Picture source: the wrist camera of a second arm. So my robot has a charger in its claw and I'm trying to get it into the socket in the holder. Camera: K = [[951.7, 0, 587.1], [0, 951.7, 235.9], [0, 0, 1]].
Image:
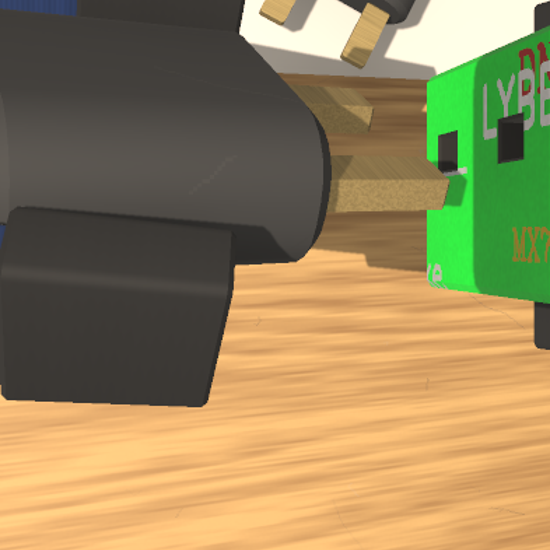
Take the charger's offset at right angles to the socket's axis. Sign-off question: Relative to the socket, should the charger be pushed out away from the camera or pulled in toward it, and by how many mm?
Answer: In toward the camera, 2.1 mm

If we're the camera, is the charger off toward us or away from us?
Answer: away from us

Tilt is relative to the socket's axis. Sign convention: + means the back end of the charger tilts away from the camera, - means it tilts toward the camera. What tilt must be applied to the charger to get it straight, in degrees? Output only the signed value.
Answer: +10

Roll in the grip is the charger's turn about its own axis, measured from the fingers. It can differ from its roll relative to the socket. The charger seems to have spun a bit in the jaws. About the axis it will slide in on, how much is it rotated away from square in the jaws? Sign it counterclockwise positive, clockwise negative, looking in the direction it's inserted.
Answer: 23°

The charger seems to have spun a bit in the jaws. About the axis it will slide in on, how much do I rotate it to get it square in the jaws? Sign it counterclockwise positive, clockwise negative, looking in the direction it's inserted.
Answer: -23°

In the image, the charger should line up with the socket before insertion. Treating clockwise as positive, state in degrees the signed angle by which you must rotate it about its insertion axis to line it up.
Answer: -29°

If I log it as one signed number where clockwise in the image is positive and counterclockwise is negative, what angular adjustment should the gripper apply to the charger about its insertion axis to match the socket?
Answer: -29°
